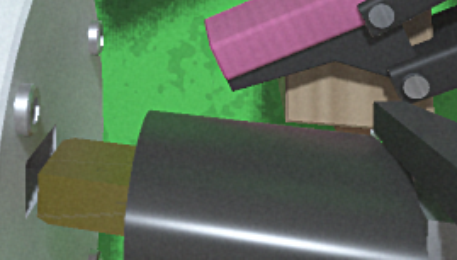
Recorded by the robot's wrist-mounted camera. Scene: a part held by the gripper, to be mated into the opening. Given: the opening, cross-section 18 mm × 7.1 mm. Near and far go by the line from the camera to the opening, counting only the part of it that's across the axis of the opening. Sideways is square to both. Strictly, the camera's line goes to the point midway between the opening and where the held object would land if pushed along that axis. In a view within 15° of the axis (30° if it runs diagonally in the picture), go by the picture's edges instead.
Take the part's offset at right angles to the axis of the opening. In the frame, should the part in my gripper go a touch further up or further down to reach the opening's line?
up
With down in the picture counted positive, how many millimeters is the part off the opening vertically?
1.0 mm
